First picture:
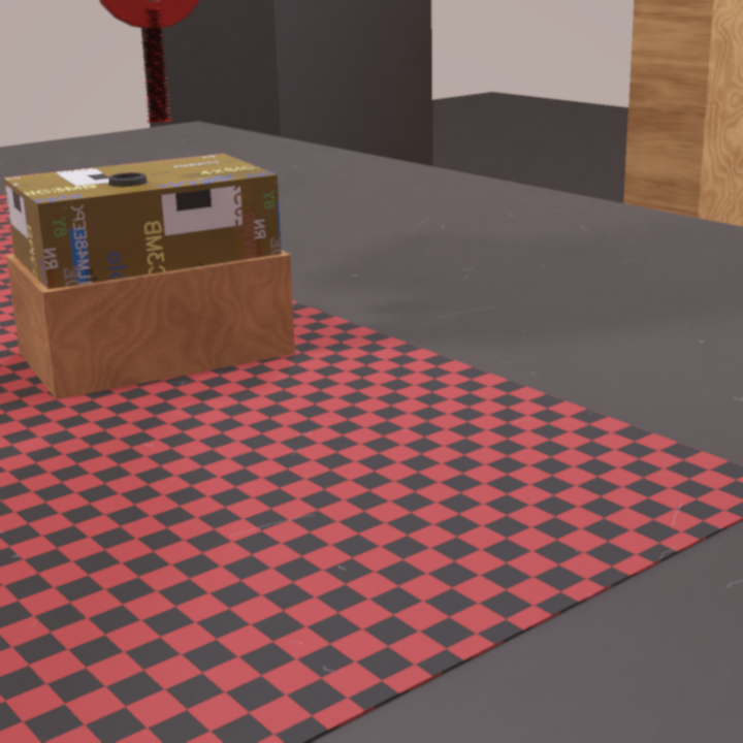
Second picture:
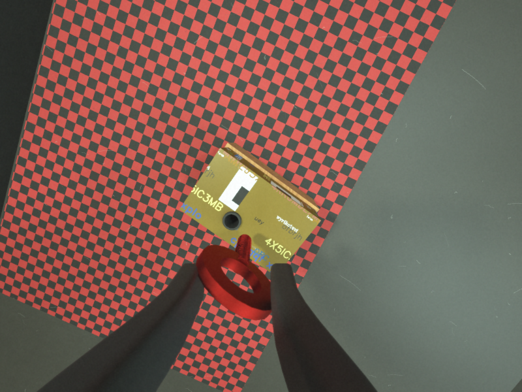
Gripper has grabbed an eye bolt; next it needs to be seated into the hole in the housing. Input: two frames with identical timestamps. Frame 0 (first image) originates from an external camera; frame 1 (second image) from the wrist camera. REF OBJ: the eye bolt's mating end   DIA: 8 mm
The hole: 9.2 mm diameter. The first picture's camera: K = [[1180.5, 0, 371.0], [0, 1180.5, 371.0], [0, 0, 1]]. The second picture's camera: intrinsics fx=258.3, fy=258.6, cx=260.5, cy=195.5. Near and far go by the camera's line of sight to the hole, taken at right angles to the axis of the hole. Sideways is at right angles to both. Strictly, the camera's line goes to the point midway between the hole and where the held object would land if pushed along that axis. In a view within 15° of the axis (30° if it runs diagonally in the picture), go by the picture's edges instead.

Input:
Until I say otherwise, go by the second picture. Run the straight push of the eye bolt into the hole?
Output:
Not yet. Tilt the eye bolt's back end 3 degrees to the left and 4 degrees away from the viewer, pivoting on its leading end. Move the eye bolt 12.0 mm to the left and 1.4 mm toward the viewer. Then guide it straight in.
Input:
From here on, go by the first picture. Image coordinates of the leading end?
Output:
[159, 121]
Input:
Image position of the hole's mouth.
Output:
[127, 175]
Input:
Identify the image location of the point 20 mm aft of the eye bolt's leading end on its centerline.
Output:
[154, 55]
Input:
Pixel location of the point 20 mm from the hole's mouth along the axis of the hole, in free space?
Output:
[120, 110]
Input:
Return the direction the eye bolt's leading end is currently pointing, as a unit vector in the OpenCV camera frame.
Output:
[0.03, 0.96, 0.27]
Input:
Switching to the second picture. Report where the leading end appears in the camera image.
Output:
[244, 240]
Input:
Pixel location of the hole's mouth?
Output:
[231, 221]
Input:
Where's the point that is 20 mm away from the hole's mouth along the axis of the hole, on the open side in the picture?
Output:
[225, 232]
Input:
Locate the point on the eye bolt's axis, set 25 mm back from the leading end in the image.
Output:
[241, 258]
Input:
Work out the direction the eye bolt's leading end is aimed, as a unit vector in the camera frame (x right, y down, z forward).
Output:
[0.00, -0.16, 0.99]
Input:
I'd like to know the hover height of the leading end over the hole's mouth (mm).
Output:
15.5
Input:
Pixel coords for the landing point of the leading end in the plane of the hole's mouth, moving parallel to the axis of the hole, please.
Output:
[247, 231]
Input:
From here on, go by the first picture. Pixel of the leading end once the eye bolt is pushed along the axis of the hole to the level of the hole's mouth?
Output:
[163, 171]
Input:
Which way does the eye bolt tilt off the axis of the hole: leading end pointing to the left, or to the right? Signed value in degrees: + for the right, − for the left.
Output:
-1
